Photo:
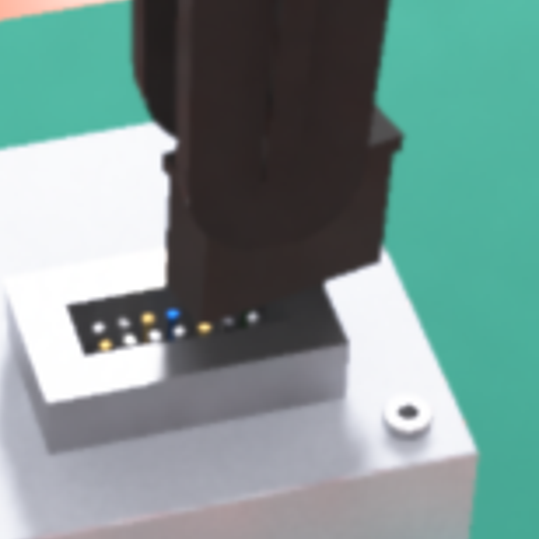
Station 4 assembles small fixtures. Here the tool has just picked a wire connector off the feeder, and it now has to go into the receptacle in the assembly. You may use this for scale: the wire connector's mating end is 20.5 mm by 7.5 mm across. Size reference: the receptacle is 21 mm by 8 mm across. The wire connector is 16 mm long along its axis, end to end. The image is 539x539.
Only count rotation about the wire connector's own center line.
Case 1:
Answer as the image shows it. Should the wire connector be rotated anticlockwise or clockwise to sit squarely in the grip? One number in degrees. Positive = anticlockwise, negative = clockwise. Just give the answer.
-14
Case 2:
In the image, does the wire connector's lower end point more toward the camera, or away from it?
away
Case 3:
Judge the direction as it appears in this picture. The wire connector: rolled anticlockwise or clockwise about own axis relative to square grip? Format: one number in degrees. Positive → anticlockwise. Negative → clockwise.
14
